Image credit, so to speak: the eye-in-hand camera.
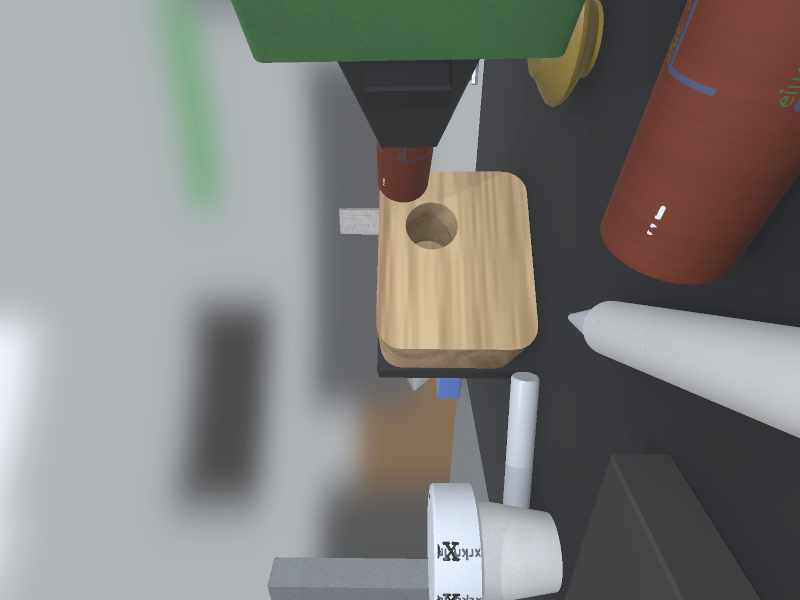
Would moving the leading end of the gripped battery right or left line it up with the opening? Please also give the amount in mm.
Right, 13 mm
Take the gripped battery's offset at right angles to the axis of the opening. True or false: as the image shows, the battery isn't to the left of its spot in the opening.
False
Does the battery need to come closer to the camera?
Yes.
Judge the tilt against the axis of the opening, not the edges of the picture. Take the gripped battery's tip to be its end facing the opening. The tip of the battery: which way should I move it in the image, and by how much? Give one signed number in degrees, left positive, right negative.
-2°
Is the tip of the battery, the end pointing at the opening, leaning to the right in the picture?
No
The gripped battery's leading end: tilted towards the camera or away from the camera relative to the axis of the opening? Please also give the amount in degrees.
Towards, 1°
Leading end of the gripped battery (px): (402, 180)
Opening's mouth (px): (431, 225)
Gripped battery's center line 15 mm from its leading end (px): (404, 158)
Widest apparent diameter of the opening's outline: 52 px
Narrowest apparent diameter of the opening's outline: 47 px
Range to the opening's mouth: 20.1 cm
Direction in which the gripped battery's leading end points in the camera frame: [-0.03, 0.32, 0.95]
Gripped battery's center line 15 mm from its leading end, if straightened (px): (402, 159)
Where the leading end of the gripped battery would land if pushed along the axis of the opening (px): (402, 192)
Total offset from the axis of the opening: 20 mm
